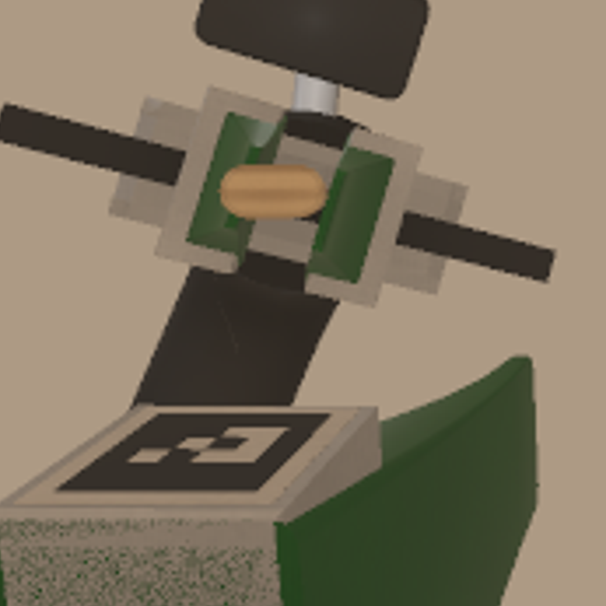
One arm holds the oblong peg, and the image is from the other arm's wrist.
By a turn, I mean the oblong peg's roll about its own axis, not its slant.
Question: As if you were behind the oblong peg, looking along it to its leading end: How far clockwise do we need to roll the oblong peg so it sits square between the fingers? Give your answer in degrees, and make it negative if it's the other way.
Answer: -16.6
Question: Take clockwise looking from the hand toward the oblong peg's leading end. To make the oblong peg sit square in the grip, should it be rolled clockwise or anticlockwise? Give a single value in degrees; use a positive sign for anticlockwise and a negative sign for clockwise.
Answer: 16.6
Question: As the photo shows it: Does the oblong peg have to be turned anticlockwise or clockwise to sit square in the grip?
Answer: clockwise
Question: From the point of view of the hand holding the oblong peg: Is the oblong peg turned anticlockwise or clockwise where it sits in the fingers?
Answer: clockwise
